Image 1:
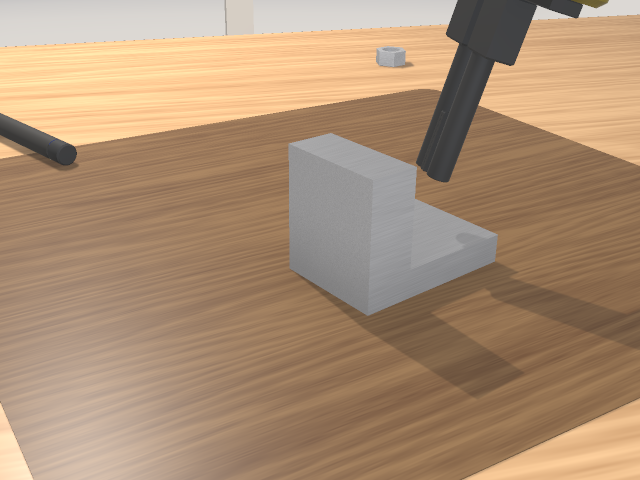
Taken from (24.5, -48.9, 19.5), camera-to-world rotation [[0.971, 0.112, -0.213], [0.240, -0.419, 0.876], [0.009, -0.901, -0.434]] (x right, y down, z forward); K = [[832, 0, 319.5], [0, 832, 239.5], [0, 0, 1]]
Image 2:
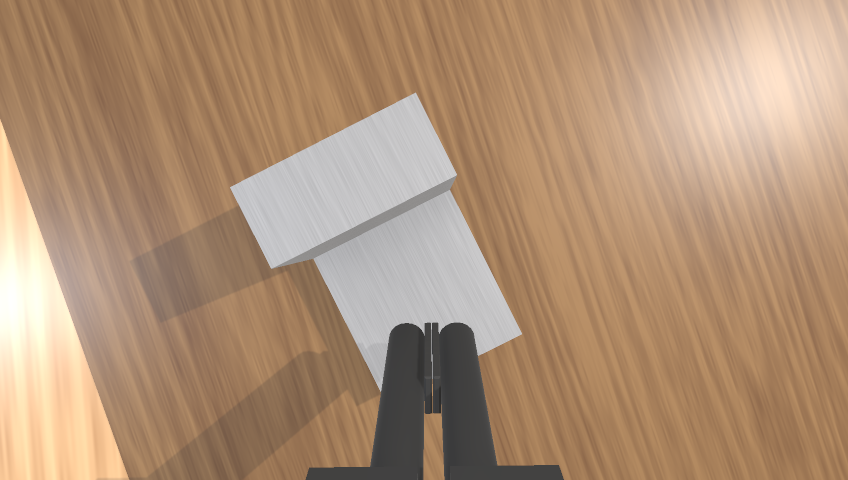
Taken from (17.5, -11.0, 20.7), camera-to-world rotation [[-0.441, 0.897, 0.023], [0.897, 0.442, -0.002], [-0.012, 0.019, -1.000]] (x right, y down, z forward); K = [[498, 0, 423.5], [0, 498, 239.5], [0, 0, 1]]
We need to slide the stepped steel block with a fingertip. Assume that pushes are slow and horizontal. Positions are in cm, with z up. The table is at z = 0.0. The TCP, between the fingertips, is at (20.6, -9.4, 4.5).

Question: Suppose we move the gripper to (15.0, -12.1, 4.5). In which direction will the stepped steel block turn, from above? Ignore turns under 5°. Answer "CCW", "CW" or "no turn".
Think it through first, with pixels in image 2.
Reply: The push goes from (431, 338) to (431, 146).
In image 2, it goes mostly up.
The center of mass is at (382, 230). Projected to the push's height, it's at (376, 230).
The push's line passes right of the center of mass.
Pushing up, right of the center of mass, turns it counterclockwise.
Answer: CCW

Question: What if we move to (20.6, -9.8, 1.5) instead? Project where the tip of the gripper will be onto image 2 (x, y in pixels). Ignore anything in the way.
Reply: (422, 317)

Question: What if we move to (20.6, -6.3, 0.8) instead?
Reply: (499, 351)

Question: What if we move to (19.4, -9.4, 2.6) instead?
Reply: (446, 297)

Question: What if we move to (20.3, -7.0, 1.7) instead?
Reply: (491, 341)

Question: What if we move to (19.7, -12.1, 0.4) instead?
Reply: (381, 267)

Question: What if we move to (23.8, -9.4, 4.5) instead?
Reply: (389, 423)

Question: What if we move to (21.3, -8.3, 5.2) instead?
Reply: (454, 376)

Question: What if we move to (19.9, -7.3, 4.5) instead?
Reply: (499, 344)
